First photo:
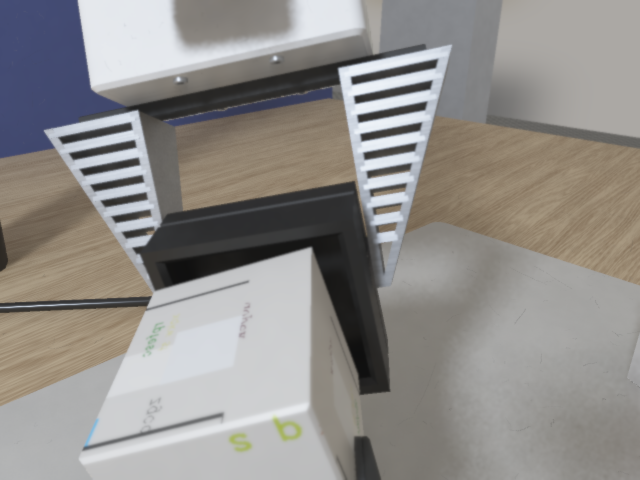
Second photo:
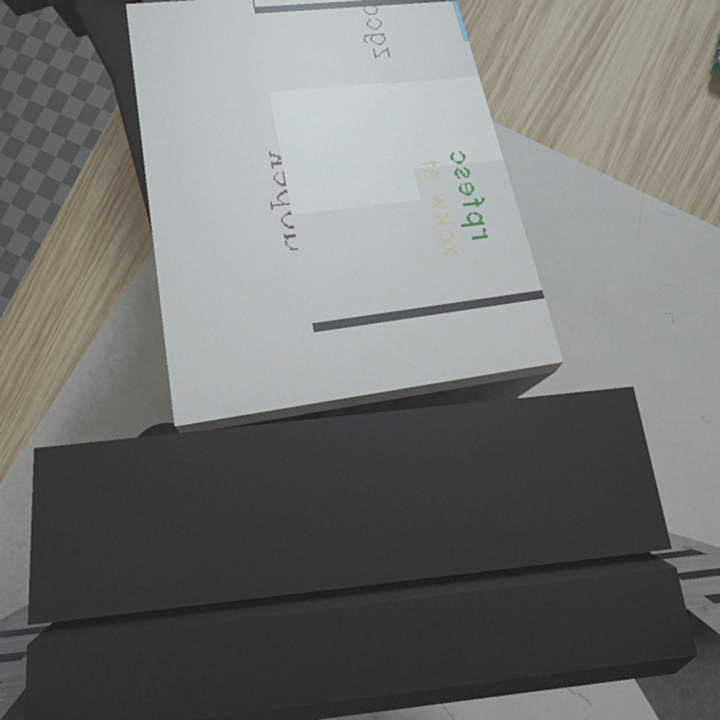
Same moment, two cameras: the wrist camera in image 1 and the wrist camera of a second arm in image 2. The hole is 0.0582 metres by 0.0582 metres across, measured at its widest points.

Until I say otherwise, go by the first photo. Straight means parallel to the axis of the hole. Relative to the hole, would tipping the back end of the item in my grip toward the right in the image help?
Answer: No

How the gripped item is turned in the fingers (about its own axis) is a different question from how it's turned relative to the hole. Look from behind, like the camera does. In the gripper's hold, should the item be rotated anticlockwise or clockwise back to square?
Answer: It should be rotated clockwise by 16 degrees.

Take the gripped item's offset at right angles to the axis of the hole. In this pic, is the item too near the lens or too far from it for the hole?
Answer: Too far

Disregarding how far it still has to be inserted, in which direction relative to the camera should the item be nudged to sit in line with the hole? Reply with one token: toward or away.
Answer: toward

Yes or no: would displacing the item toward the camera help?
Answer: Yes

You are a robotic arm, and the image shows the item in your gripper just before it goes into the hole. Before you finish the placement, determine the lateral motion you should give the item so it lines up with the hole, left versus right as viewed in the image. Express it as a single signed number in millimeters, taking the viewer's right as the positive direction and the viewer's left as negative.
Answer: +2.9 mm

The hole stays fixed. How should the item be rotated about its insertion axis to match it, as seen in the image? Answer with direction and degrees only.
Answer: clockwise 5 degrees

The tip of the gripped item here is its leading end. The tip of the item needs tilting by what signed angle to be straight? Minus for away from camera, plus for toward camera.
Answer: +2°

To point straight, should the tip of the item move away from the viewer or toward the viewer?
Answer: toward
